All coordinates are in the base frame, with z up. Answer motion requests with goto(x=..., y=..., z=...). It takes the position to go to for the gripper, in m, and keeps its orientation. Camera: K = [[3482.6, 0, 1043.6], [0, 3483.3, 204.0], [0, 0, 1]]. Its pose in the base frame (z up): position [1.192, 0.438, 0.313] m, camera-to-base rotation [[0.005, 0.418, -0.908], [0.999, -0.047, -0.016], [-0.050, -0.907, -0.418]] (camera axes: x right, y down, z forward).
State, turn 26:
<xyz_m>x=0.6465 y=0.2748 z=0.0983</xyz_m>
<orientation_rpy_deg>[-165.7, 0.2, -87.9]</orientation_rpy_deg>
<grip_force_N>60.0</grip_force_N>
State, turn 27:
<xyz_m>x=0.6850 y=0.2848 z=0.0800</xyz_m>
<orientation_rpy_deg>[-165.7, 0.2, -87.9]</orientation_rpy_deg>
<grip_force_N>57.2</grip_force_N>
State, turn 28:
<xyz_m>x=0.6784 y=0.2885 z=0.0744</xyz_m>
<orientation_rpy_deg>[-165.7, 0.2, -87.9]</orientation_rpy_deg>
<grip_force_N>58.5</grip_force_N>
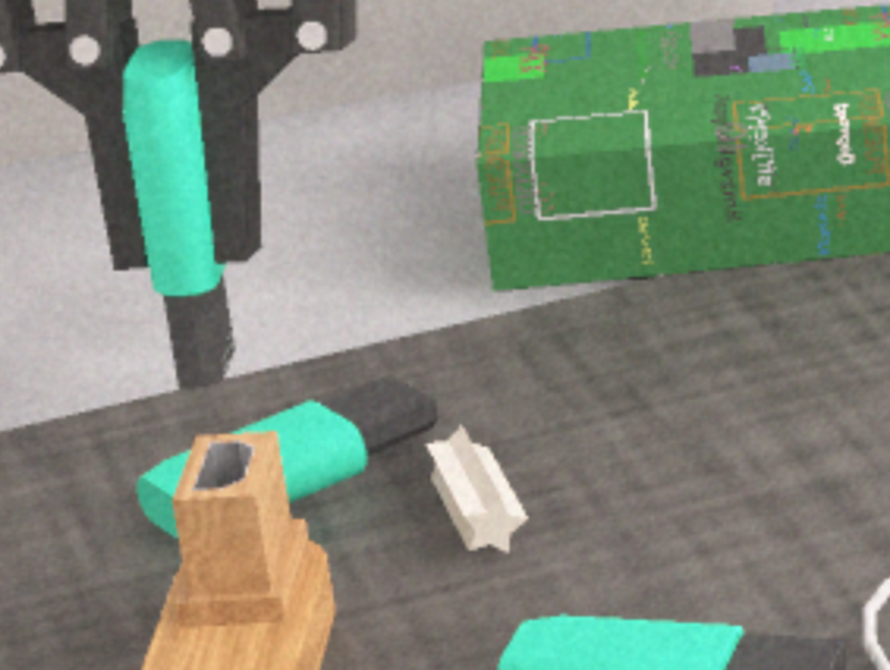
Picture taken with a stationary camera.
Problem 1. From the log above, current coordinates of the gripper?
x=0.6784 y=0.2885 z=0.0744
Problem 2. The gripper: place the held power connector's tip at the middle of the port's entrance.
goto(x=0.6785, y=0.2885, z=0.0558)
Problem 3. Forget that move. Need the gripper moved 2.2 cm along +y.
goto(x=0.6784, y=0.3105, z=0.0744)
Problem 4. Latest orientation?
[-165.7, 0.2, -87.9]
